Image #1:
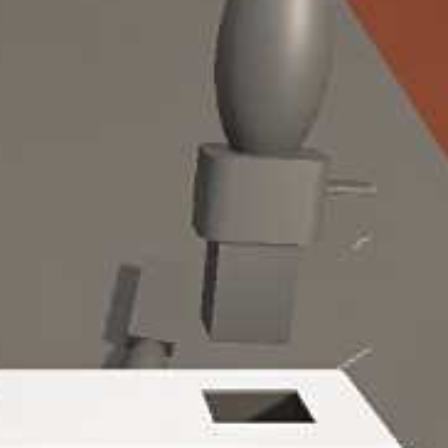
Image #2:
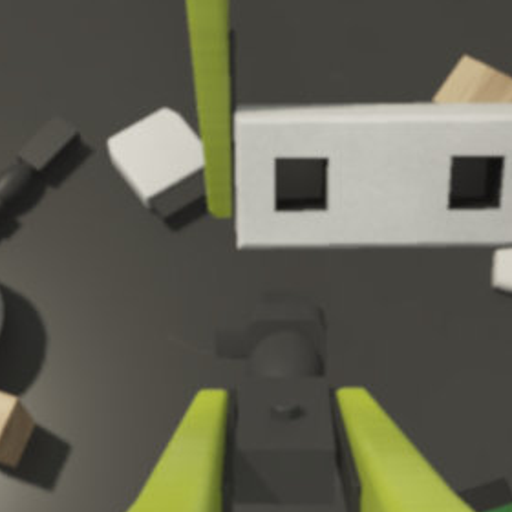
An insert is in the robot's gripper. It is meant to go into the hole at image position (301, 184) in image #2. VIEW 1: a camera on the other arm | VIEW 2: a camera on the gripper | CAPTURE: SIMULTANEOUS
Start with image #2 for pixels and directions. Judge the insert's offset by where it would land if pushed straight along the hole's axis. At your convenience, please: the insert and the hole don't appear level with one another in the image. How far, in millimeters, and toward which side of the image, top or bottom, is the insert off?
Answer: Toward the bottom, 25.5 mm

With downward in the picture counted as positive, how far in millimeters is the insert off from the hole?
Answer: +25.5 mm

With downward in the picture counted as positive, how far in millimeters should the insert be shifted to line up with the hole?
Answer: -25.5 mm

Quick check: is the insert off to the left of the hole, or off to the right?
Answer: It's off to the left.

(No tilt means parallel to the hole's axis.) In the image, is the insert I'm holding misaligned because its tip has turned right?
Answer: Yes

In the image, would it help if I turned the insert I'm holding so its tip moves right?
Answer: No
